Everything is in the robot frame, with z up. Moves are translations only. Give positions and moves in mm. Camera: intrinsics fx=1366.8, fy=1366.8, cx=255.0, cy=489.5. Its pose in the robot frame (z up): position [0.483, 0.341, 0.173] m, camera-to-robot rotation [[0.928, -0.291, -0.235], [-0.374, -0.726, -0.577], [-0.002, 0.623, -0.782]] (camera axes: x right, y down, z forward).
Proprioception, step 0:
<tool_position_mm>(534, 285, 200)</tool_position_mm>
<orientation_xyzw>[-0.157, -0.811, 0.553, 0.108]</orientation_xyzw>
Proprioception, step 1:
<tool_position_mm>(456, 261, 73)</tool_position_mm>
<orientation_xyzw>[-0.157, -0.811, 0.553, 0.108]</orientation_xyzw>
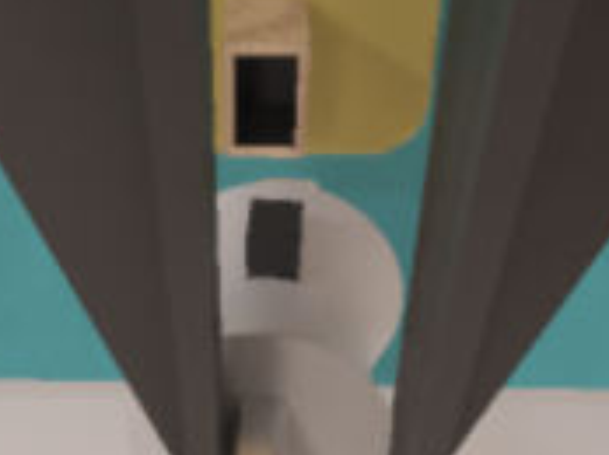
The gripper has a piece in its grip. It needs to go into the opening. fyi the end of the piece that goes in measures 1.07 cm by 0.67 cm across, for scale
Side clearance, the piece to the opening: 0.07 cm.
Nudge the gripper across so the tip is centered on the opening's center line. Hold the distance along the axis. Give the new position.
(454, 262, 73)
